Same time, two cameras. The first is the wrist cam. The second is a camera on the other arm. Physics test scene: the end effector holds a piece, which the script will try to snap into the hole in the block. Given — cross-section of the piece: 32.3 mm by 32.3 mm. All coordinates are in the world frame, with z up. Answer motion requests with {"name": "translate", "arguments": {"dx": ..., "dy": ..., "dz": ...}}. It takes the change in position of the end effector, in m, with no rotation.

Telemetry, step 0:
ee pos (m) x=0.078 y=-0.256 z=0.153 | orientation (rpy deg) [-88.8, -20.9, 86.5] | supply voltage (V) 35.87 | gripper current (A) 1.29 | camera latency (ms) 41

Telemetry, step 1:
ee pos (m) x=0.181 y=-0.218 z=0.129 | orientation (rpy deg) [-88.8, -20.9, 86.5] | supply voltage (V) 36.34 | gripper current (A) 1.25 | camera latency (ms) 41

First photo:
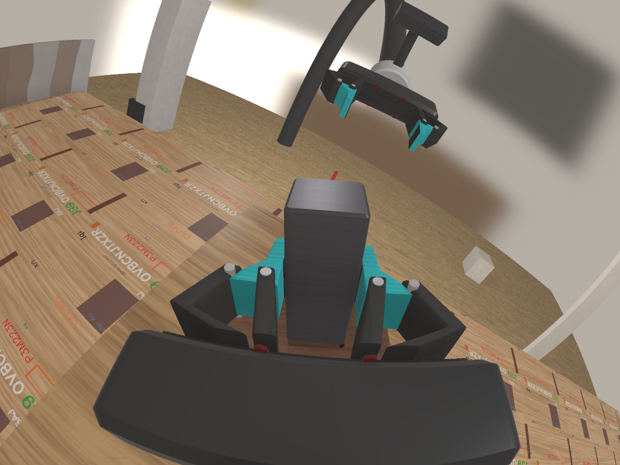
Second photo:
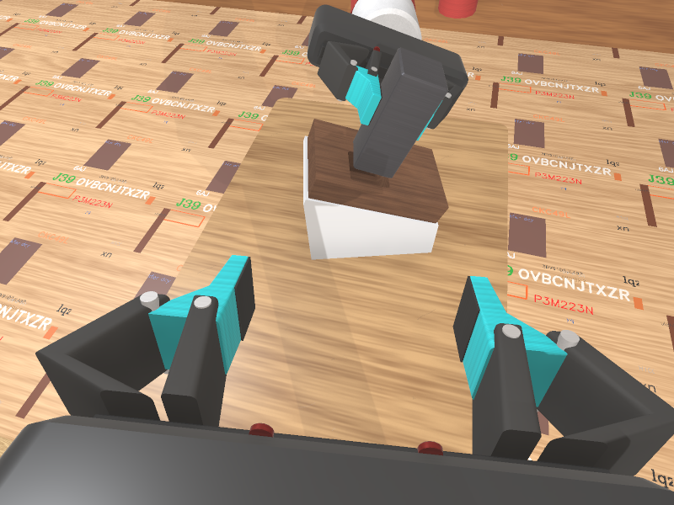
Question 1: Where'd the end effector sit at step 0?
x=0.078 y=-0.256 z=0.153
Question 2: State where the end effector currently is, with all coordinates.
x=0.181 y=-0.218 z=0.129
